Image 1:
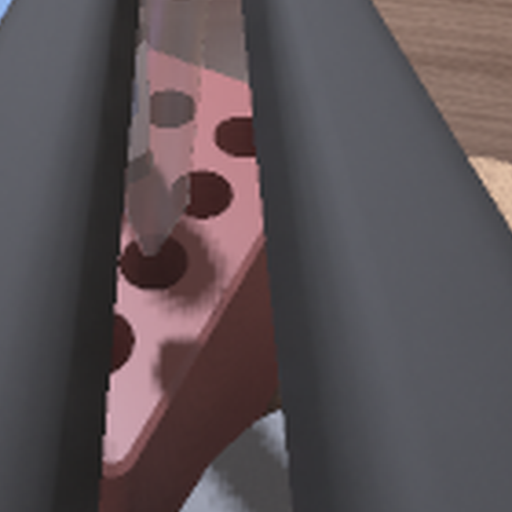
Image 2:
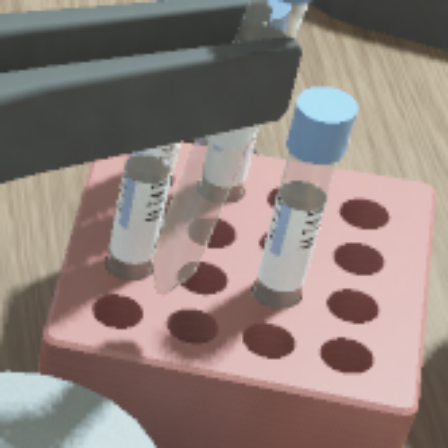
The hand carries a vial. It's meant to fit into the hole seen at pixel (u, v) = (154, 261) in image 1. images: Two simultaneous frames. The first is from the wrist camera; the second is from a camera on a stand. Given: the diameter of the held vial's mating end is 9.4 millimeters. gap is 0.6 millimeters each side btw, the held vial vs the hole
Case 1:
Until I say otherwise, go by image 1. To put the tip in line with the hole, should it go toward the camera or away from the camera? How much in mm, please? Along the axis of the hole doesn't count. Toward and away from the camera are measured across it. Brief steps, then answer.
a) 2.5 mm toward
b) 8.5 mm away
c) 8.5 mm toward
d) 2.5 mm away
Image 1: tip at [149, 249], hole at [154, 261]
Image 2: tip at [161, 290], hole at [192, 326]
Let g be the gap along the axis, d the offset away from image 1's camera, and s the offset to the right in image 1
s ≈ -0.7 mm
In image 1 it looks 1.6 mm out along the axis: 0.67 g + 0.74 d = 1.6
In image 2 it looks -7.4 mm across the axis (right is positive): 0.83 d + 0.55 s = -7.4
Solving: g = 11.7 mm, d = -8.5 mm
Final answer: b
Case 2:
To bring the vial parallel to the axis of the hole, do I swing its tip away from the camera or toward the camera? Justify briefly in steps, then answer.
If it were straight, the vial would be seen about 43° from end-on
It's seen about 48° from end-on
Its tail end leans 48 - 43 = 5° away from the camera, so its tip points toward the camera
Final answer: Away
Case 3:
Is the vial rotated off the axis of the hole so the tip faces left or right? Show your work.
Tip at [149, 249]
30 mm back along its center line: [167, 61]
If it were straight, that would be at [143, 72]
The difference has a component of 23.9 px right
At about 7.64 px/mm, that's 23.9 / 7.64 = 3.1 mm
Its tail end leans asin(3.1 / 30) = 6° that way, so its tip points left
Final answer: Left
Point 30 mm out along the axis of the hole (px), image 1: [149, 102]
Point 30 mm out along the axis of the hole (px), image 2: [217, 216]
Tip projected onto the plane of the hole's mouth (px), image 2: [153, 331]
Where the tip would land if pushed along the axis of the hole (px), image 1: [151, 310]
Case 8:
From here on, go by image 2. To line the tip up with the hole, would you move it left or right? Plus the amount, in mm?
Right, 7.5 mm
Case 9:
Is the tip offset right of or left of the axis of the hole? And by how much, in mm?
Left, 7.5 mm
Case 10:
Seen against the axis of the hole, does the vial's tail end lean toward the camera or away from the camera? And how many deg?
Toward, 2°
